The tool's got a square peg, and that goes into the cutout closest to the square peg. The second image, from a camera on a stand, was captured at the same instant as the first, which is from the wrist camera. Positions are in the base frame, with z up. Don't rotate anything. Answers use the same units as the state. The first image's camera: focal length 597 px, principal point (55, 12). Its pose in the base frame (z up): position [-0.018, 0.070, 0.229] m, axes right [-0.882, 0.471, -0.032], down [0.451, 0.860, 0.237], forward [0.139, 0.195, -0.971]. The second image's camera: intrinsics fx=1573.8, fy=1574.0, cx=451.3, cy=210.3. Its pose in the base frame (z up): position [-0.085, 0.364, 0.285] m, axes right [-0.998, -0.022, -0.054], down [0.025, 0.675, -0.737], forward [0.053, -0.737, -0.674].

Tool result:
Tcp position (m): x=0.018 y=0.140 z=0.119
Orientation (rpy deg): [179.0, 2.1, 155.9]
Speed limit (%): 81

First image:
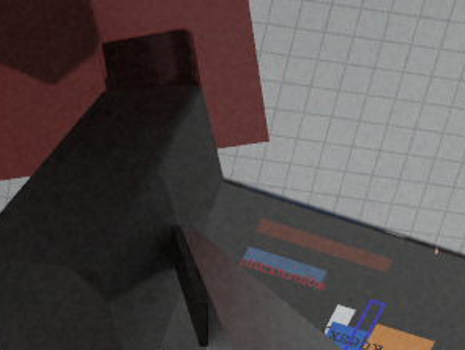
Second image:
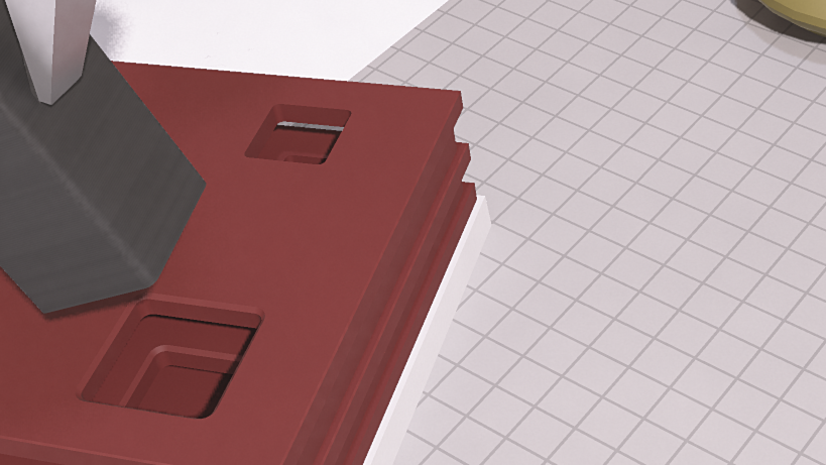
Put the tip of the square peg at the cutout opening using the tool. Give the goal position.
x=0.015 y=0.137 z=0.085
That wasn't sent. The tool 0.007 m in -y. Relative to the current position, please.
x=0.000 y=-0.007 z=0.000
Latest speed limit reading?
81%
